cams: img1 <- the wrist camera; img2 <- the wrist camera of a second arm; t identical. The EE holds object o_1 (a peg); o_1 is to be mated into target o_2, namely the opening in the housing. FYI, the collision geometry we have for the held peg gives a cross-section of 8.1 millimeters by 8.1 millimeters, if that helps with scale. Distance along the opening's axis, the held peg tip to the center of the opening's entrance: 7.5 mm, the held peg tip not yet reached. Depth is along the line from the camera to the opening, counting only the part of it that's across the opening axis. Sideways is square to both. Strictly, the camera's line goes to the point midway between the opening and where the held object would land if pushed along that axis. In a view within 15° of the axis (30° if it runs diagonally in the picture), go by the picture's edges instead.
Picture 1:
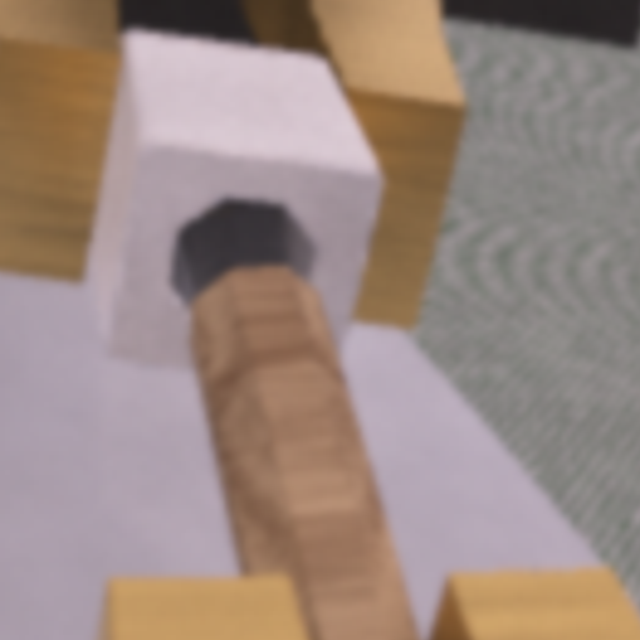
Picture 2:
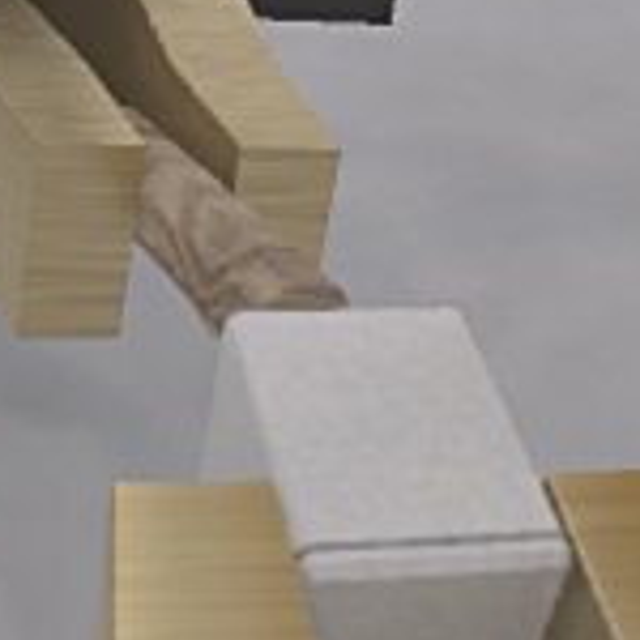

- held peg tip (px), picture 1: [253, 316]
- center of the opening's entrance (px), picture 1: [242, 268]
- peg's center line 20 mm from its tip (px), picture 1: [315, 555]
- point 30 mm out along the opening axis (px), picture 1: [304, 499]
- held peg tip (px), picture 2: [305, 338]
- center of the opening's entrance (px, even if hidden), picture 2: [326, 404]
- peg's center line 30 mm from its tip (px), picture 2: [177, 213]
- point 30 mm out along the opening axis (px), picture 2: [242, 172]
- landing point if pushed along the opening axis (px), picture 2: [329, 404]
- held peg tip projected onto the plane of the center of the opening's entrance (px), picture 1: [240, 267]
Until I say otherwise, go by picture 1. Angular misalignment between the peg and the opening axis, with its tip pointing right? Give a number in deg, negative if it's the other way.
0
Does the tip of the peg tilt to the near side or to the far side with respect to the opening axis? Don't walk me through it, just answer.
near side
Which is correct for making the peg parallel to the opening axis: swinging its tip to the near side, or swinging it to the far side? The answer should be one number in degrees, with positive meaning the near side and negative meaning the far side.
-17
